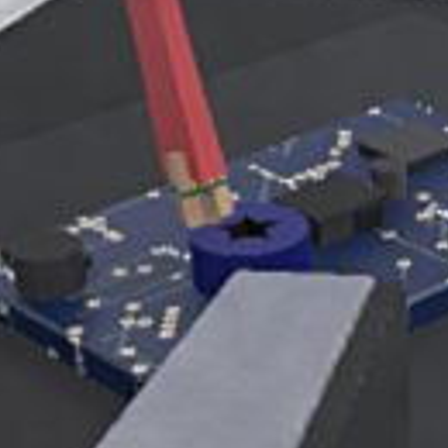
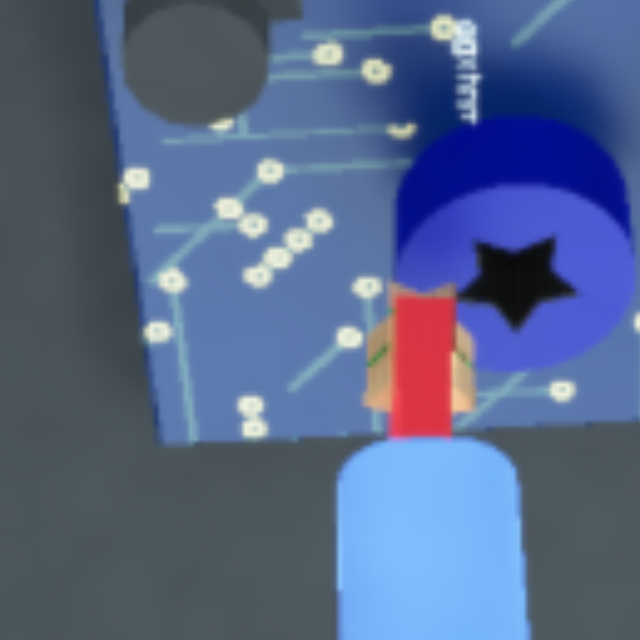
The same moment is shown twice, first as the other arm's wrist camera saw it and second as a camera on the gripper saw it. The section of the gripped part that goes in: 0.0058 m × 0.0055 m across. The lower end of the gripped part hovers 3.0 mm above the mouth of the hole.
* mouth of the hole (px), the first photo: (248, 228)
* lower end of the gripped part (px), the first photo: (206, 219)
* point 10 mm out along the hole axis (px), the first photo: (241, 146)
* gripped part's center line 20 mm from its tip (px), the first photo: (161, 40)
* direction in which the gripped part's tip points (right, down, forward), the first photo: [0.14, 0.91, 0.39]
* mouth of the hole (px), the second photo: (515, 281)
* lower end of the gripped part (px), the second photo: (420, 320)
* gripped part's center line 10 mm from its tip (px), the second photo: (421, 409)
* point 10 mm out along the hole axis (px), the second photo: (524, 403)
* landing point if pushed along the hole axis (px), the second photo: (419, 285)
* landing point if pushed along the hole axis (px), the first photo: (209, 243)
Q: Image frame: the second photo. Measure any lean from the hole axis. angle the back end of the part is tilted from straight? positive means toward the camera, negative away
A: +13.2°
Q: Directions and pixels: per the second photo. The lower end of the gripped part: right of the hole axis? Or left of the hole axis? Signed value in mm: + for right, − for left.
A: -5.3
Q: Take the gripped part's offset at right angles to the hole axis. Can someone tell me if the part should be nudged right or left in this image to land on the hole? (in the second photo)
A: It should be nudged right.
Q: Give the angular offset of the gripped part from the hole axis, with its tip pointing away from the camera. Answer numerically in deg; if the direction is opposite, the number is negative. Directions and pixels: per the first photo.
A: -10.3
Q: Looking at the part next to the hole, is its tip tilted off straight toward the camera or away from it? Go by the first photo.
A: Its tip is tilted off toward the camera.
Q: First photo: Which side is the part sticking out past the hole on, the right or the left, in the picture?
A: left
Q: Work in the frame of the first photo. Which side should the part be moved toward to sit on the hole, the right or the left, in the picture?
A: right
